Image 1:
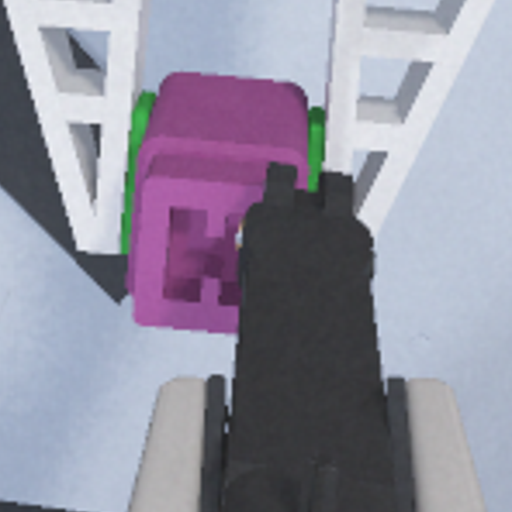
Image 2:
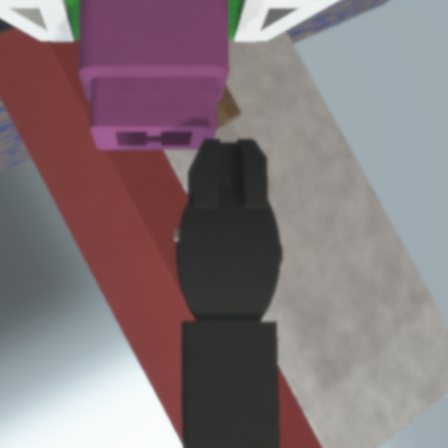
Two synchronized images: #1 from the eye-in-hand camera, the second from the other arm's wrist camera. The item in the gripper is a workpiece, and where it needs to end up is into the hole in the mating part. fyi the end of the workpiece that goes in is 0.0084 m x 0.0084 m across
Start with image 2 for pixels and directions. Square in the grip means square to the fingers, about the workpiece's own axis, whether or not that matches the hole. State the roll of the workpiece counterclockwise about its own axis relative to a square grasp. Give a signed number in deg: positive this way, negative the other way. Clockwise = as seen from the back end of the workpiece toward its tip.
-9
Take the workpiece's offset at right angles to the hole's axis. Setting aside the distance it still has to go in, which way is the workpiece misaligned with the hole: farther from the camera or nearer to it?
Nearer
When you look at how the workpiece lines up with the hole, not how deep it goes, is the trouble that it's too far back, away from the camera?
No
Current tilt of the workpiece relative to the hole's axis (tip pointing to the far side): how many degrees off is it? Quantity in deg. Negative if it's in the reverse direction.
2
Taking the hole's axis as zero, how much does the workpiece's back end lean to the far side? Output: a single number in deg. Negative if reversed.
-2
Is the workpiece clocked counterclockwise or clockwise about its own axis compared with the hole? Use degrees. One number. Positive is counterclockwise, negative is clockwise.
-4
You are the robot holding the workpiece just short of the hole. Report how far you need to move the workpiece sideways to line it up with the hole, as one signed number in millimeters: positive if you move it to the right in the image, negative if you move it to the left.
-8.9 mm
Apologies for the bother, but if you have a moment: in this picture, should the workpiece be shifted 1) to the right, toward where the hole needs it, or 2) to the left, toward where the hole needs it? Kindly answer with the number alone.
2
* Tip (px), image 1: (304,200)
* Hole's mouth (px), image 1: (213,257)
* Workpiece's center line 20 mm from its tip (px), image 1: (305,289)
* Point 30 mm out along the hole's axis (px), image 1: (188,430)
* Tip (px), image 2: (225,144)
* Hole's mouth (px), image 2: (153,138)
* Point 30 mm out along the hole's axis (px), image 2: (153,377)
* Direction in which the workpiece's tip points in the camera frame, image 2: [0.00, -0.98, 0.19]
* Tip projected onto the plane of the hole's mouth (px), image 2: (225,126)
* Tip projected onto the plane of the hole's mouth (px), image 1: (304,191)
